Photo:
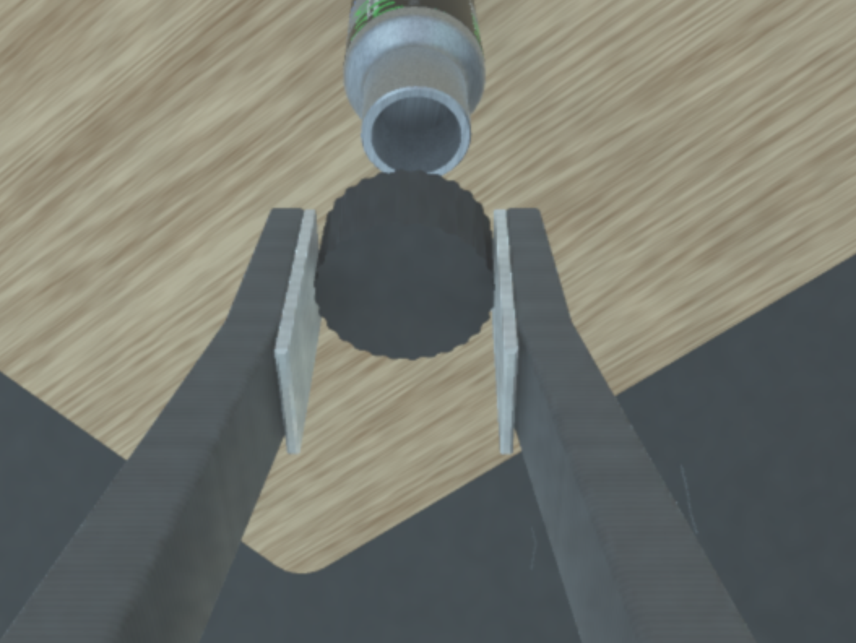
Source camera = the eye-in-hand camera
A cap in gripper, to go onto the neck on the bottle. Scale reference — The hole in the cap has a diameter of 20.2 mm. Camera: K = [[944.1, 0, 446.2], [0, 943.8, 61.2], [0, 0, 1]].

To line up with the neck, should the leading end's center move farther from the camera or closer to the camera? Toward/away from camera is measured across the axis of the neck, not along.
farther

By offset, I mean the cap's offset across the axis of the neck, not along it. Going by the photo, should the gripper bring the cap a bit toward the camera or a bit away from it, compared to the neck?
A bit away from the camera, 2.5 mm.
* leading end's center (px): (408, 238)
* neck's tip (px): (416, 136)
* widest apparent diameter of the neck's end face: 111 px
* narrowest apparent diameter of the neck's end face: 95 px
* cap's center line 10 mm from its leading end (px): (405, 286)
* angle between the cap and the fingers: 0°
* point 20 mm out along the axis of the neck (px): (418, 201)
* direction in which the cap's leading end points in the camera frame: [0.00, -0.49, 0.87]
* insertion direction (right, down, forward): [-0.04, -0.45, 0.89]
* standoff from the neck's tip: 32.8 mm
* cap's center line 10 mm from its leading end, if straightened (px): (408, 283)
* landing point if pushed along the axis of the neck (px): (406, 124)
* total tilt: 4°
